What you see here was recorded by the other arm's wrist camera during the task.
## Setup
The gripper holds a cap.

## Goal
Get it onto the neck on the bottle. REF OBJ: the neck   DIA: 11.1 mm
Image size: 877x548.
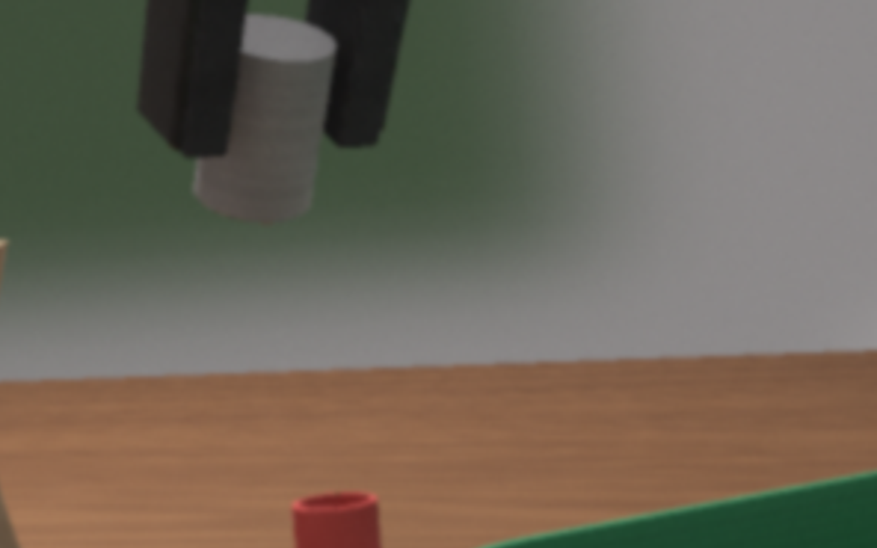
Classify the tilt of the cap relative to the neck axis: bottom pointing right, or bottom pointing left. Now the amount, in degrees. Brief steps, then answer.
Bottom at (252, 197)
20 mm back along its center line: (272, 58)
If it were straight, that would be at (240, 47)
The difference has a component of 31.4 px right
At about 7.64 px/mm, that's 31.4 / 7.64 = 4.1 mm
Its top leans asin(4.1 / 20) = 12° that way, so its bottom points left
Answer: 12° left

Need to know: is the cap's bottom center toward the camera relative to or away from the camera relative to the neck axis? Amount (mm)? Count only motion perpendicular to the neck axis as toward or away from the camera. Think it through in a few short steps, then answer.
Bottom at (252, 197), neck at (334, 500)
Gap along the axis ≈ 39.1 mm
Pushed straight on, it lands at (275, 486)
Its miss has a component of 19.1 px away from the camera
Scale that way ≈ 1.41 px/mm
Offset = 19.1 / 1.41 = 13.5 mm
Answer: 13.5 mm away

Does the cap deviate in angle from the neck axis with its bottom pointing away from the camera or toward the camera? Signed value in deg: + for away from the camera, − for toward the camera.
+24

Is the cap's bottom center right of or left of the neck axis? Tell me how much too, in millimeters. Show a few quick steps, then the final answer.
Bottom at (252, 197), neck at (334, 500)
Gap along the axis ≈ 39.1 mm
Pushed straight on, it lands at (275, 486)
Its miss has a component of 58.0 px left
Scale that way ≈ 7.65 px/mm
Offset = 58.0 / 7.65 = 7.6 mm
Answer: 7.6 mm left
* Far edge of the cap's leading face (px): (256, 173)
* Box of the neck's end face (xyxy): [291, 491, 377, 509]
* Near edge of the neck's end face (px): (336, 508)
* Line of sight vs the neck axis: 79°
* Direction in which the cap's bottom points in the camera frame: [-0.17, 0.90, 0.41]
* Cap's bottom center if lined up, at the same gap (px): (310, 196)
